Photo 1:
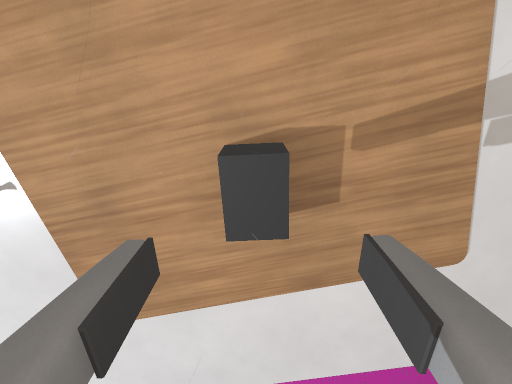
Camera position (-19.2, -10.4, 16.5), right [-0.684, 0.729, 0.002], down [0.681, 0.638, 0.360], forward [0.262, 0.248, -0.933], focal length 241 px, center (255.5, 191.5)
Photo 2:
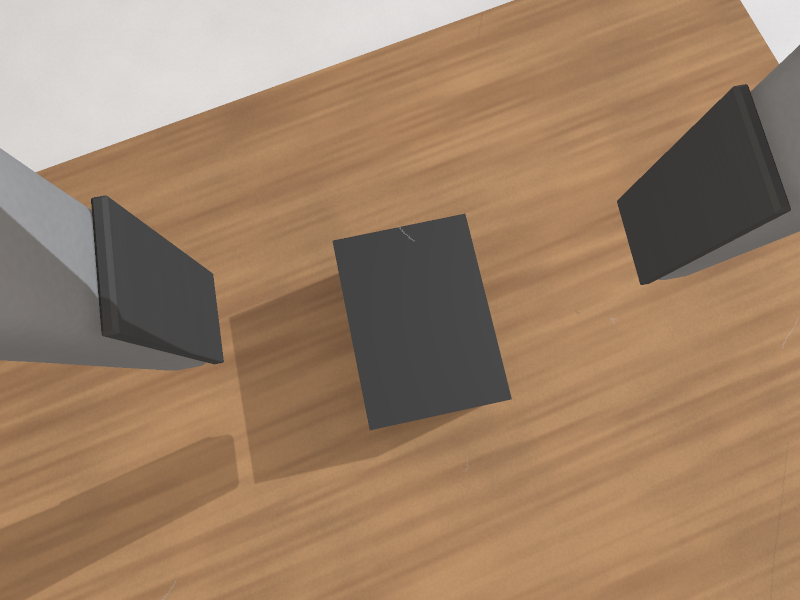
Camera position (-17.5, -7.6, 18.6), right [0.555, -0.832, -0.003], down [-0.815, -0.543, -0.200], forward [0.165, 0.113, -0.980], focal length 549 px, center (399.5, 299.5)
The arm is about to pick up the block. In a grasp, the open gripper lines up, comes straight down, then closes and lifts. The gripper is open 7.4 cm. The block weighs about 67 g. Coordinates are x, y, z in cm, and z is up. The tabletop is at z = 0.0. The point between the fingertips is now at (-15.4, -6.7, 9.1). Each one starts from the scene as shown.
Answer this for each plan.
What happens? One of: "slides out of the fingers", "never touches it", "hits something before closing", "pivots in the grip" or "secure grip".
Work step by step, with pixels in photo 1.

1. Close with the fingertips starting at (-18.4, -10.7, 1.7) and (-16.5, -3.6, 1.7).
Open fingertips: (241, 105) and (302, 204)
Their height above the table: 1.7 cm
Way in: clear.
The fingers overlap it by 1.7 cm from their tips.
They meet a corner or a slope.
That's too steep for friction to hold.
Answer: slides out of the fingers

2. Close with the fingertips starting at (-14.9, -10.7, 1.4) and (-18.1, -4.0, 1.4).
Open fingertips: (205, 147) and (314, 182)
Their height above the table: 1.4 cm
Way in: clear.
The fingers overlap it by 2.1 cm from their tips.
Width at the pads: 4.4 cm
Once gripped, the pads press on it about 10° from head-on.
Weight: about 67 g
Center of mass: (255, 189), 1.8 cm horizontally from the middle of where it's gripped
The pads can hold that.
Answer: secure grip
